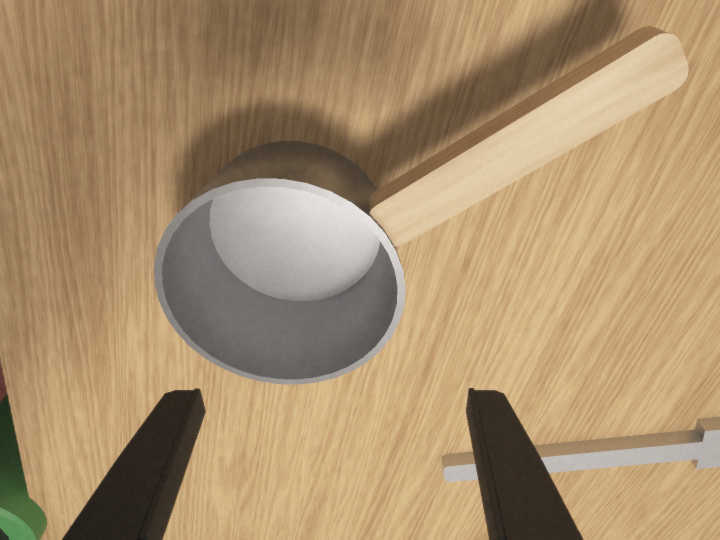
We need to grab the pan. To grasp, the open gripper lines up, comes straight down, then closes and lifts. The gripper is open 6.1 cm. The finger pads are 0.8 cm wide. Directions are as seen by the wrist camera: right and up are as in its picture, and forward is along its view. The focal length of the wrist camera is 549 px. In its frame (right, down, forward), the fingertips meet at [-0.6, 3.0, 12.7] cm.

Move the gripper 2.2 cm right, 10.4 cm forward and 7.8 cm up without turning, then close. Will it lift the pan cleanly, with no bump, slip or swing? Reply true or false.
false

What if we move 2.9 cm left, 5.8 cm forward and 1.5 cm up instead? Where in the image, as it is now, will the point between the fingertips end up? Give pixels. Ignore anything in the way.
[257, 314]

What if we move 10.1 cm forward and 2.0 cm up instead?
[345, 294]

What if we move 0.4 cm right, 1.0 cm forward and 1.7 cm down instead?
[351, 457]

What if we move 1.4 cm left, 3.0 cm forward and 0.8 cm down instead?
[291, 401]

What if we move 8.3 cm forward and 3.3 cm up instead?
[344, 261]

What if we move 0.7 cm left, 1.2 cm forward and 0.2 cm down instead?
[307, 398]

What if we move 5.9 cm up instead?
[334, 145]
